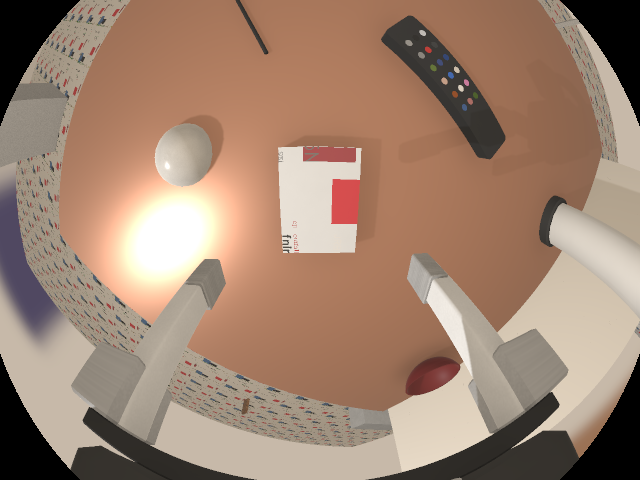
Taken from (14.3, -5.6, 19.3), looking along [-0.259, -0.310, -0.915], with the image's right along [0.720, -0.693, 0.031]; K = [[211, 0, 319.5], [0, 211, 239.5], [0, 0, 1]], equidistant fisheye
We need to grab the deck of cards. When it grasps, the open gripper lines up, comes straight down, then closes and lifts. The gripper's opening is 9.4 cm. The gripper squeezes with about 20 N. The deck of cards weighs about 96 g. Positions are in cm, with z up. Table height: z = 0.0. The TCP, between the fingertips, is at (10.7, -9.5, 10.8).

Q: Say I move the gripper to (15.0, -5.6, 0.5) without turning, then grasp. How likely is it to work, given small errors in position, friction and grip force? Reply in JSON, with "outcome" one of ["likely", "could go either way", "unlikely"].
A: {"outcome": "likely"}
